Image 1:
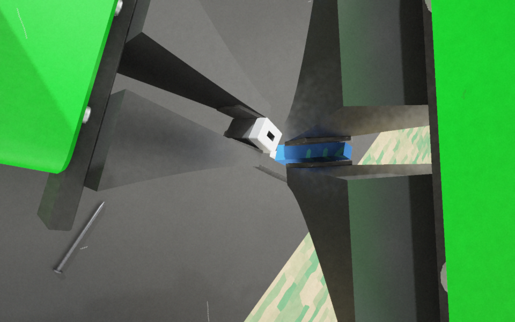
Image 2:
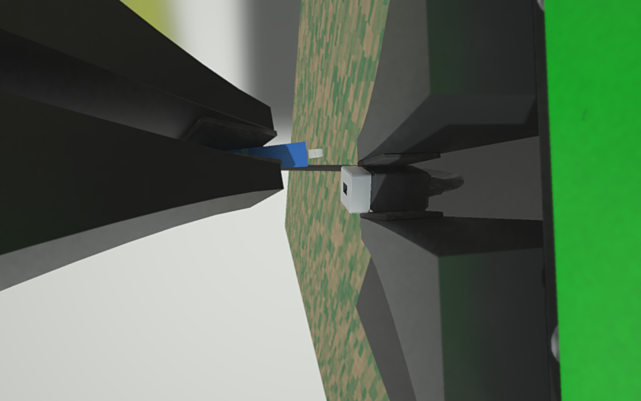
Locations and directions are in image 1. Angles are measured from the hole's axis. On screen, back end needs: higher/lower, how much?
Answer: Lower, 7°

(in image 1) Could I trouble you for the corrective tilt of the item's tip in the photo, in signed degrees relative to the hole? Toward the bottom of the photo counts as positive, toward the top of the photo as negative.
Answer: -7°

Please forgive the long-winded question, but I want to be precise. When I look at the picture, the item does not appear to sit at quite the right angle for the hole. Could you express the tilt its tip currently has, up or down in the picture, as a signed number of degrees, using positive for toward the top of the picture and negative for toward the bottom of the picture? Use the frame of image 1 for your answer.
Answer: -7°

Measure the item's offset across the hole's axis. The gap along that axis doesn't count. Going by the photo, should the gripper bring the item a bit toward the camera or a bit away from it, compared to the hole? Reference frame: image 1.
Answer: A bit away from the camera, 6.9 mm.

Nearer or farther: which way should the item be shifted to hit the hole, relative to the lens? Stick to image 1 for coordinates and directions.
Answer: Farther

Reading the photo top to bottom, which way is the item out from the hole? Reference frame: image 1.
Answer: Toward the bottom

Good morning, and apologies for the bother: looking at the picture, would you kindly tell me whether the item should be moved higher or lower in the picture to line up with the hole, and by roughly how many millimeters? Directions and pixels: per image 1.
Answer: Higher, by 8.8 mm

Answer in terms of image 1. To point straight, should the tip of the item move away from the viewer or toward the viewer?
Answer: toward

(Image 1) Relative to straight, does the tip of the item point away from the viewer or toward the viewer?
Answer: away

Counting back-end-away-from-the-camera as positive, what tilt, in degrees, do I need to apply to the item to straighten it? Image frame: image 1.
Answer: 6 degrees
